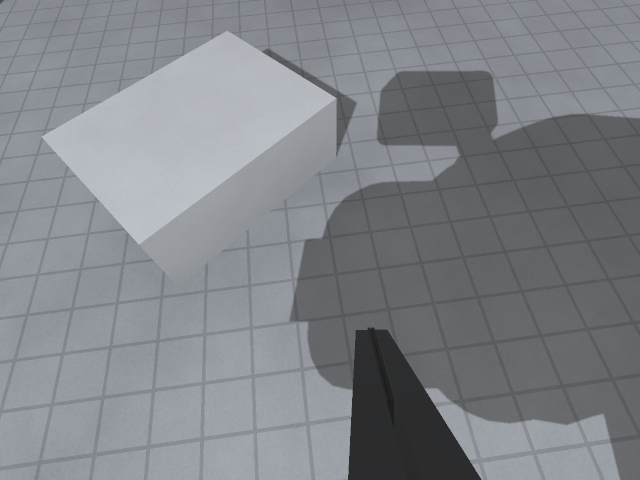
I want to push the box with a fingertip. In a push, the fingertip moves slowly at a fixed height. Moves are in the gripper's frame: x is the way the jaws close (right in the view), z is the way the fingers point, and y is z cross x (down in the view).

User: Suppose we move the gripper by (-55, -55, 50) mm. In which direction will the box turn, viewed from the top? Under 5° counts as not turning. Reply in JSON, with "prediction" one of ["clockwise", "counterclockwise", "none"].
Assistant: {"prediction": "none"}
